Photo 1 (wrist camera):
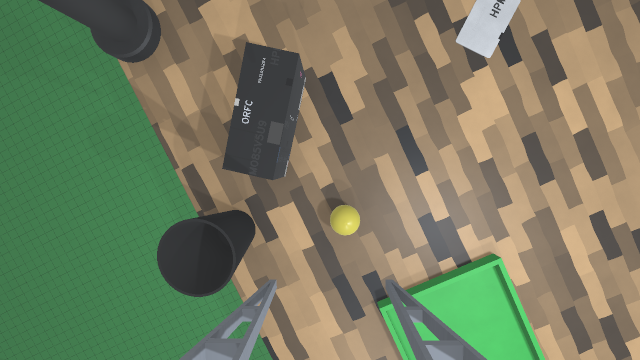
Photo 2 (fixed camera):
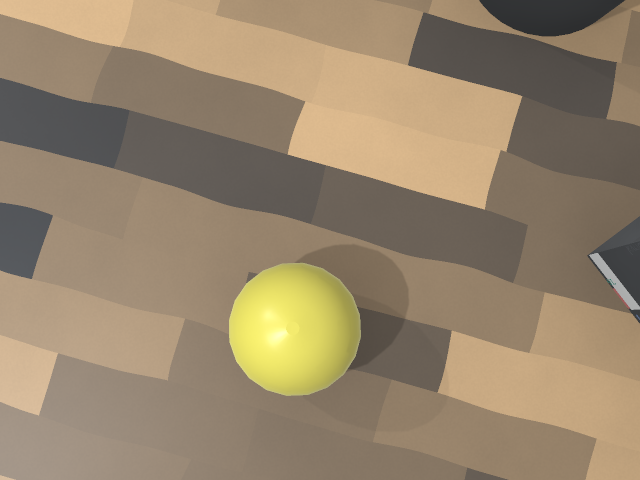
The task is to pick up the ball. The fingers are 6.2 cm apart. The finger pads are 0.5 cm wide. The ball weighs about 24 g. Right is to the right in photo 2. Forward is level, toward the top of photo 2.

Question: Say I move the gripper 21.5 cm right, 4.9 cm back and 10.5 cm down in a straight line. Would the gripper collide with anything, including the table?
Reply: No
